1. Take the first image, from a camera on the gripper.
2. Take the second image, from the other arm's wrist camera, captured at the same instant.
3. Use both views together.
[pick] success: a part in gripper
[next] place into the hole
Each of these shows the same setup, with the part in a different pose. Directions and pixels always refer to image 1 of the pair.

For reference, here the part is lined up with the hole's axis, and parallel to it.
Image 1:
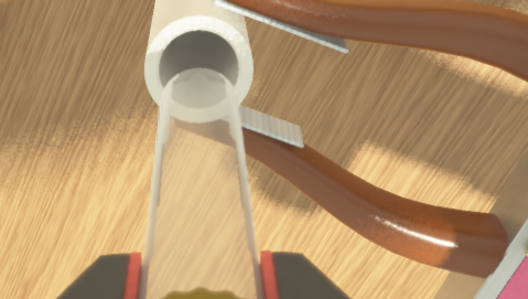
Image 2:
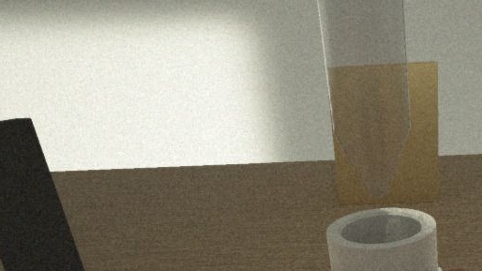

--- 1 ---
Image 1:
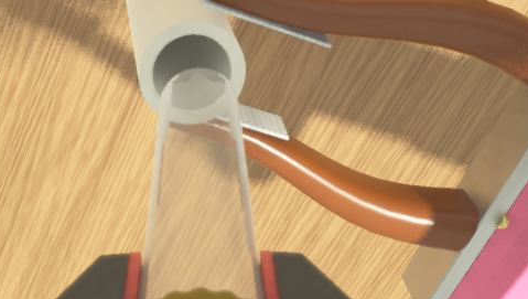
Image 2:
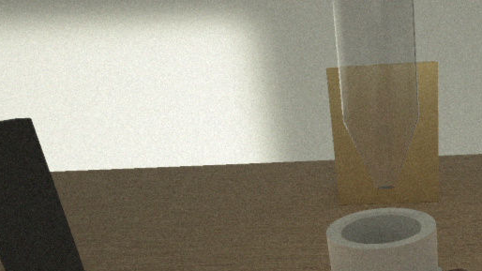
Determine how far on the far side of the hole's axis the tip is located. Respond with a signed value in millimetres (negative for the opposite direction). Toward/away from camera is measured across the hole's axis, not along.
-1.7
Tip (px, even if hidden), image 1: (198, 82)
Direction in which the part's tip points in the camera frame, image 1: [0.03, -0.54, 0.84]

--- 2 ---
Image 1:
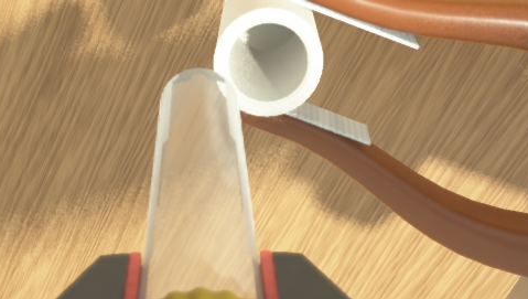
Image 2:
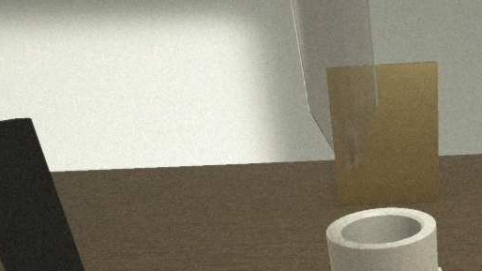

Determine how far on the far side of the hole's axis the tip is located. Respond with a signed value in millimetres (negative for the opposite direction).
+2.2
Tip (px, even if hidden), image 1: (198, 82)
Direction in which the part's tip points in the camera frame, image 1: [0.03, -0.54, 0.84]

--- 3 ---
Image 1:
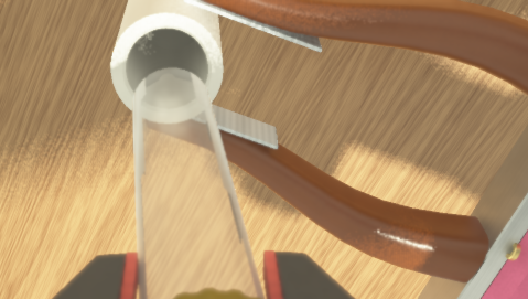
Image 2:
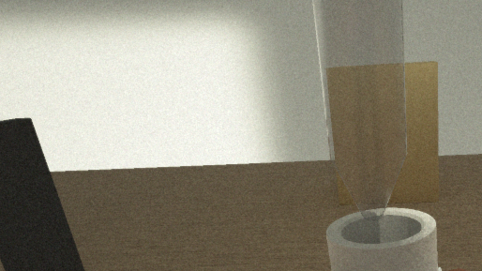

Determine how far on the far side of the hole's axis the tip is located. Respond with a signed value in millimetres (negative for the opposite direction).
+1.8
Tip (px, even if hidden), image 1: (167, 82)
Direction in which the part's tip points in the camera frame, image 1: [-0.06, -0.54, 0.84]
